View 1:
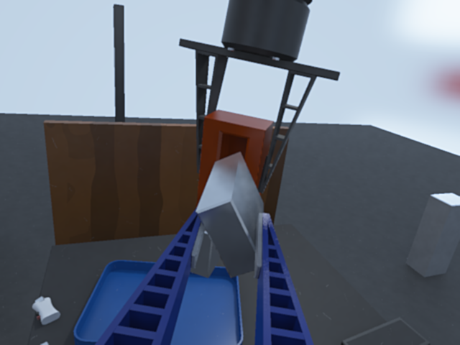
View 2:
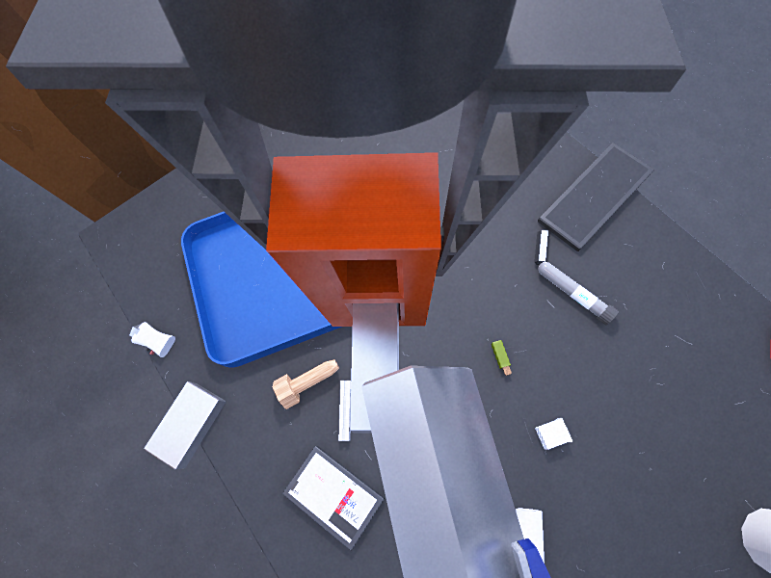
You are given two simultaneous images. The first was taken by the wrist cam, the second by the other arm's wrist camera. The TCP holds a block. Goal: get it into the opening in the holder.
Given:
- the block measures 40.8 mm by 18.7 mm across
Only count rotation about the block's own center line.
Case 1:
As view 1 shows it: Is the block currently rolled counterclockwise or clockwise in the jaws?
counterclockwise
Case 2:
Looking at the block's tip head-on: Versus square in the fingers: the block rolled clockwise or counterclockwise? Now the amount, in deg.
32° clockwise
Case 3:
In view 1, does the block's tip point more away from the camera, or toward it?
away
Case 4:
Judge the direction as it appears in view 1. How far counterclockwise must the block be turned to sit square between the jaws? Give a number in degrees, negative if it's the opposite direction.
-32
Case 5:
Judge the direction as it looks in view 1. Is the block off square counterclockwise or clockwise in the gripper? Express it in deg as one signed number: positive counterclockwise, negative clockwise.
32
